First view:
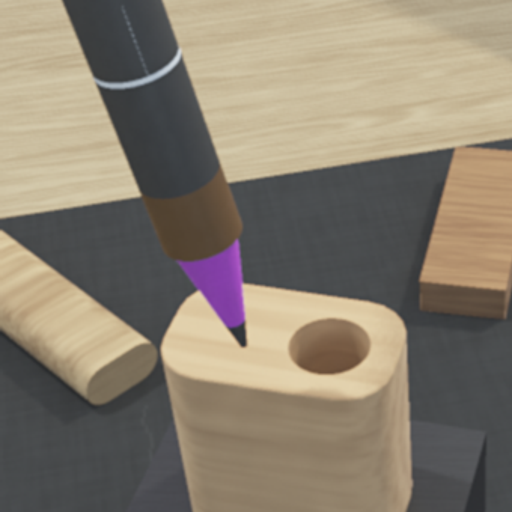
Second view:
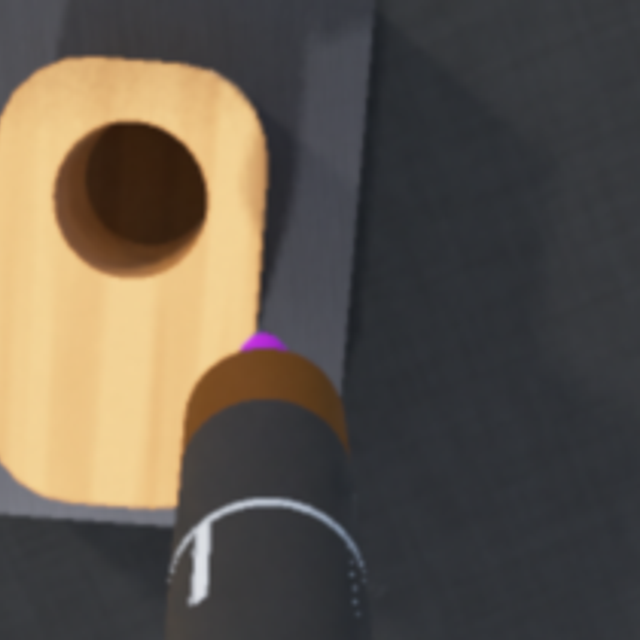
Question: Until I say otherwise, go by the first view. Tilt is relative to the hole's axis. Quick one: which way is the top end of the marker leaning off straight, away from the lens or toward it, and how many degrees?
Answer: Away from the lens, 3°

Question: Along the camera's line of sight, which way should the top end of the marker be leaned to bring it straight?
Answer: Toward the camera

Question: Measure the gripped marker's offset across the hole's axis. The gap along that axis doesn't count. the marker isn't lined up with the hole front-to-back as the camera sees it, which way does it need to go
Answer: back, away from the camera

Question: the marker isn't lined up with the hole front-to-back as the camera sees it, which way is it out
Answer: forward, toward the camera

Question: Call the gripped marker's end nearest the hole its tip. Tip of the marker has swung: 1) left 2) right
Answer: 2

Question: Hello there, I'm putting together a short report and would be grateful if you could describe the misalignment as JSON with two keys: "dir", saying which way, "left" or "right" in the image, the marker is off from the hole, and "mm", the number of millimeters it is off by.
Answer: {"dir": "left", "mm": 15.5}

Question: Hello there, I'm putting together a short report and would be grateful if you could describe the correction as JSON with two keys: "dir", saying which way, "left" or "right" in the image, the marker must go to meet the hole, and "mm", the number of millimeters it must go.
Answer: {"dir": "right", "mm": 15.5}
